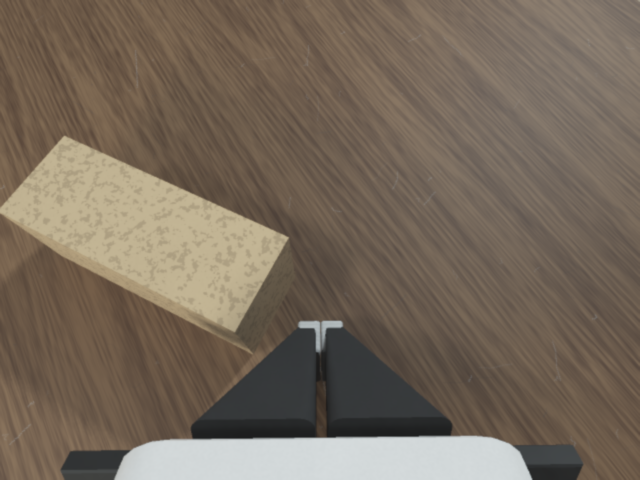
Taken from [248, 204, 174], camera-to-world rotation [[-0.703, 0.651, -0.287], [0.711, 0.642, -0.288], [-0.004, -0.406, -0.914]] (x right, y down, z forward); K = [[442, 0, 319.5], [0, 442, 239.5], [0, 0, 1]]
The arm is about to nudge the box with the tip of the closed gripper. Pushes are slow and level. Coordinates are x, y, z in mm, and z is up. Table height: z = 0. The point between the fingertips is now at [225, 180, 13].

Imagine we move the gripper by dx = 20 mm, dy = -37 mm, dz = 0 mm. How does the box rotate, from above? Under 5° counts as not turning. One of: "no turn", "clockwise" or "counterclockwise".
clockwise
